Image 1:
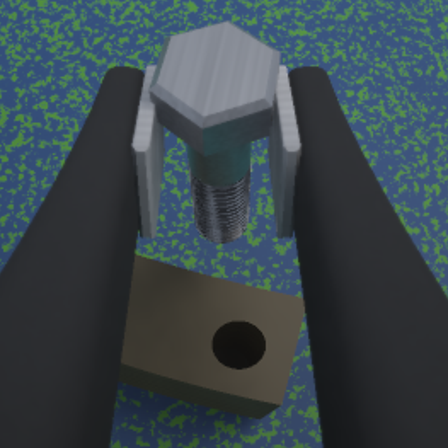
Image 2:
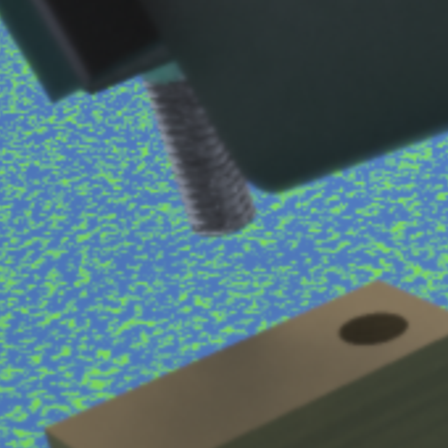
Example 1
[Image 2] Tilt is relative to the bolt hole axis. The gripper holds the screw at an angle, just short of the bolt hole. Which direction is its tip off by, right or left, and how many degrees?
Right, 5 degrees
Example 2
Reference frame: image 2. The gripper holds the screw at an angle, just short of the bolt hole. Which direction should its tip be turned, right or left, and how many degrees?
Left, 5 degrees
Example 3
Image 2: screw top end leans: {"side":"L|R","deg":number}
{"side":"L","deg":5}
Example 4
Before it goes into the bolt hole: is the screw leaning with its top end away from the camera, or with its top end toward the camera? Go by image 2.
toward
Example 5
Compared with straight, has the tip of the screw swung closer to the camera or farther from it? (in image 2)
farther
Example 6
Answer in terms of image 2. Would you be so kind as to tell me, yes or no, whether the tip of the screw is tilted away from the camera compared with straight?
Yes
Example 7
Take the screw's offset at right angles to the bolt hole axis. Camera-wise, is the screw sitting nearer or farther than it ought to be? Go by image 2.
farther
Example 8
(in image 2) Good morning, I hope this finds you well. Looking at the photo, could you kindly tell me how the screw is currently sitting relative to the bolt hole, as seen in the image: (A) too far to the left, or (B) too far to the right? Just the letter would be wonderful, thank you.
A
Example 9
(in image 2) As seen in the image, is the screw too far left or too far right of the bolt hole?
Too far left
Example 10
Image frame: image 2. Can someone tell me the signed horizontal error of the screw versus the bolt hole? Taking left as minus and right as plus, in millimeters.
-18.1 mm
